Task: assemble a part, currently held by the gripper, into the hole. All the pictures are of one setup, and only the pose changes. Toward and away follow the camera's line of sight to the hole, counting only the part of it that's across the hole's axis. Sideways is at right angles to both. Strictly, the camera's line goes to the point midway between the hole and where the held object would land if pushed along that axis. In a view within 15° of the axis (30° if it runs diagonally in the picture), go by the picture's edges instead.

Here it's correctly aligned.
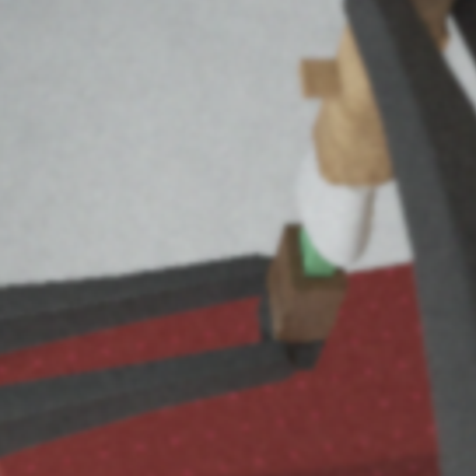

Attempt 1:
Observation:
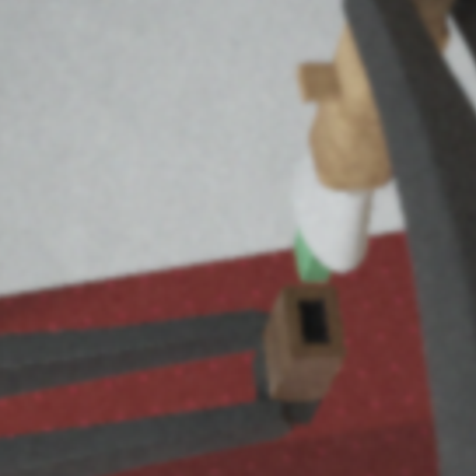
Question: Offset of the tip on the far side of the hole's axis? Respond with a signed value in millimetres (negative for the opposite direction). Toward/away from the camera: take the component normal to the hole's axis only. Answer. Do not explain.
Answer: 5.1
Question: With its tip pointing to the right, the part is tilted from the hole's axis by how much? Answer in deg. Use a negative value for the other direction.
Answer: 1
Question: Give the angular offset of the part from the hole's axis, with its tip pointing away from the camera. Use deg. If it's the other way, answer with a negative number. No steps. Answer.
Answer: -3
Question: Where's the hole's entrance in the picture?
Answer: (313, 321)
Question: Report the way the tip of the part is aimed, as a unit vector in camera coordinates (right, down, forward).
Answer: [0.01, 0.57, 0.82]

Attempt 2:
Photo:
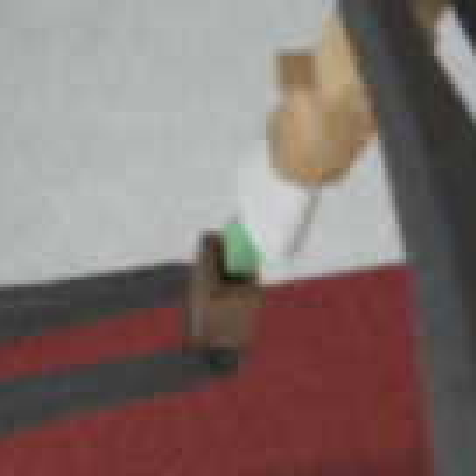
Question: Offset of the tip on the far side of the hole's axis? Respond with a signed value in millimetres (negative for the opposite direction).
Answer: -1.1
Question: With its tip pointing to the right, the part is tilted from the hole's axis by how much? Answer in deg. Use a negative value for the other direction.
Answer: -9
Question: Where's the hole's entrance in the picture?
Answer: (231, 264)
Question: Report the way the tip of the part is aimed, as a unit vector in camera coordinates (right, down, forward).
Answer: [-0.15, 0.55, 0.82]

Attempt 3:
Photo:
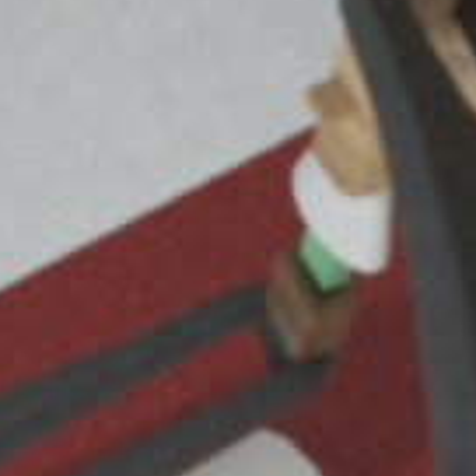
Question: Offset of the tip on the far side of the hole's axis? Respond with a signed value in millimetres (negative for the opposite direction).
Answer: 0.0
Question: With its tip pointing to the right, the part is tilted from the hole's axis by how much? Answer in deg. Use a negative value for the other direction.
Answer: 1
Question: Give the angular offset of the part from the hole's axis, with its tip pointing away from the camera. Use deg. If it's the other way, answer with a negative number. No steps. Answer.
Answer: -1
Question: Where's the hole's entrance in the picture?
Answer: (321, 272)
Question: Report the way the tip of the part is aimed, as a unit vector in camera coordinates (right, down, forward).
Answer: [0.03, 0.58, 0.81]

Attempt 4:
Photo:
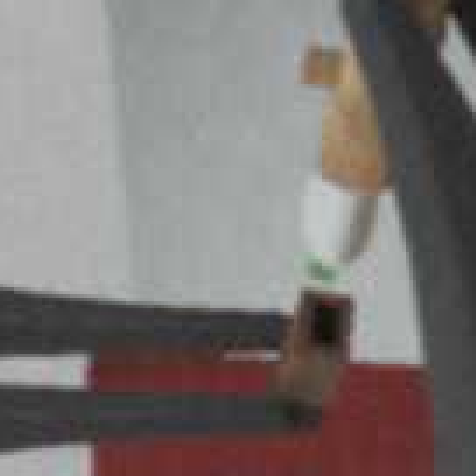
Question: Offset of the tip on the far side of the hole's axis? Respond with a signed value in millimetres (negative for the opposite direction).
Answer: 1.6
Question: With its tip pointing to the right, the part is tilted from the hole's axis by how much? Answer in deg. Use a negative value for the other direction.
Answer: 1
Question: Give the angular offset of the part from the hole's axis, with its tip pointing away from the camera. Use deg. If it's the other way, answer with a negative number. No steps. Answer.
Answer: 0
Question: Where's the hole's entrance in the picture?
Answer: (325, 324)
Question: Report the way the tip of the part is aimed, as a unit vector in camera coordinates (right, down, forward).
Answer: [0.03, 0.57, 0.82]

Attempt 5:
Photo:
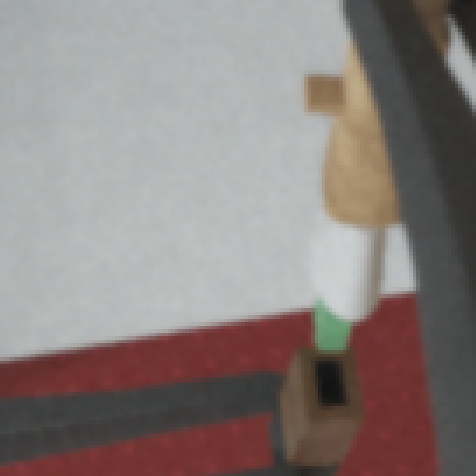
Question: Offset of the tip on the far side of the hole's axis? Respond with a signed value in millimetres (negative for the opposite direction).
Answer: 4.4
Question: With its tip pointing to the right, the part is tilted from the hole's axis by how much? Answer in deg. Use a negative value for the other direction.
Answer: 5
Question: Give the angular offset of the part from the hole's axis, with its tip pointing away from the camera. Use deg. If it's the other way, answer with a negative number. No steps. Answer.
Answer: -10
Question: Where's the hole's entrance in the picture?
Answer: (331, 382)
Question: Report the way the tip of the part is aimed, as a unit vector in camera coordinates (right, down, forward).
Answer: [0.02, 0.71, 0.71]

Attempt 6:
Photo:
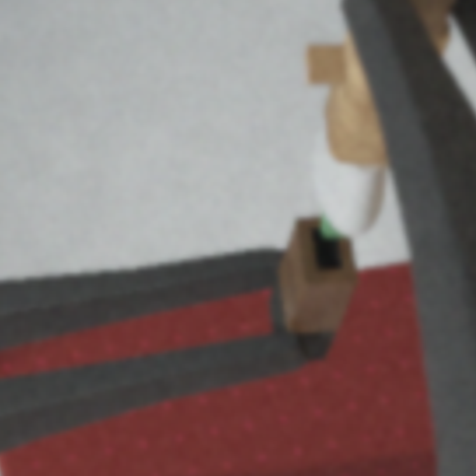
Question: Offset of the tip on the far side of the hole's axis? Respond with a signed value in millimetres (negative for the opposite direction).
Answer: 1.9
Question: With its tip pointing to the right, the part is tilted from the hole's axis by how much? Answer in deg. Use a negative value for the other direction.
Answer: 0
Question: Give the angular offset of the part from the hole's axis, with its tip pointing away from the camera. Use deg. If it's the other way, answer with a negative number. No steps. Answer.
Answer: 6
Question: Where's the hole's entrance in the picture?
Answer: (327, 248)
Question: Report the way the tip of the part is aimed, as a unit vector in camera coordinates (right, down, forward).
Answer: [0.07, 0.48, 0.88]

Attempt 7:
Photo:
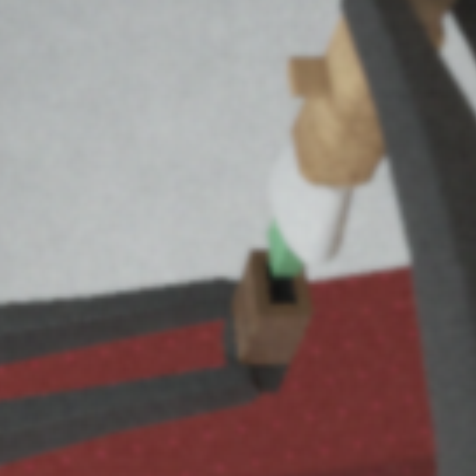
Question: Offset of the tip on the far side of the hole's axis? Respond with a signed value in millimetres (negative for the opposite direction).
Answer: 1.4
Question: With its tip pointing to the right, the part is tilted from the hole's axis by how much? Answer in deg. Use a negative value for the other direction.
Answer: -3
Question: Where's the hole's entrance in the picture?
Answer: (280, 281)
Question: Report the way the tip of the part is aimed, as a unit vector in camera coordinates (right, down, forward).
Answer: [-0.05, 0.56, 0.83]
